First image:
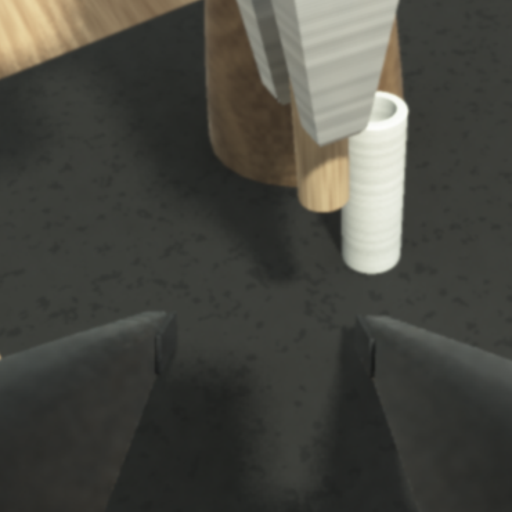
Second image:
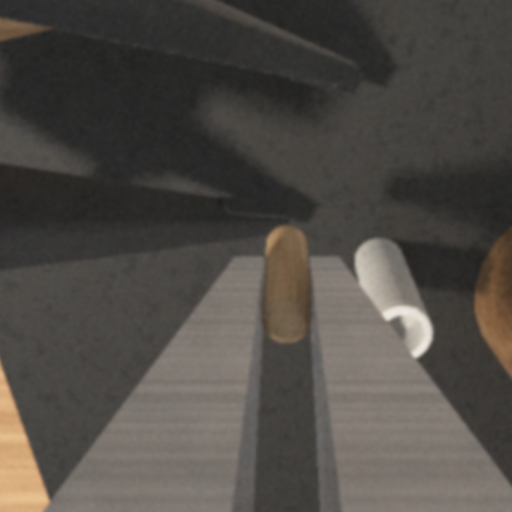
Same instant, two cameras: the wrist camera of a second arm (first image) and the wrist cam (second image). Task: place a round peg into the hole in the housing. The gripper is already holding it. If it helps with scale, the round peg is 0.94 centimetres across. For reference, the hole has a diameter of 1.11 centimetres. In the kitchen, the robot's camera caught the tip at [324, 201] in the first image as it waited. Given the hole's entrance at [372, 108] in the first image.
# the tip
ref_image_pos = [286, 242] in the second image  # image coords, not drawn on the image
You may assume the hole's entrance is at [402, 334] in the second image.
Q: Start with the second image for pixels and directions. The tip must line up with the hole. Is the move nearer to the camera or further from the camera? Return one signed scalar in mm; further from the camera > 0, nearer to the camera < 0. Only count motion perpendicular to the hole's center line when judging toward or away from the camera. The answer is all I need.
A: 33

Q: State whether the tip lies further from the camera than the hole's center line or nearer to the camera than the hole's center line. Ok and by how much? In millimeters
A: Nearer, 33 mm
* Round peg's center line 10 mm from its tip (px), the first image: [322, 157]
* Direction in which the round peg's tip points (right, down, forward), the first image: [0.09, 0.71, 0.69]
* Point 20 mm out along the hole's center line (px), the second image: [417, 380]
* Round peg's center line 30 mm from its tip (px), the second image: [286, 302]
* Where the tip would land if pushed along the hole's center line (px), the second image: [286, 233]
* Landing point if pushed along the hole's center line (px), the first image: [325, 223]
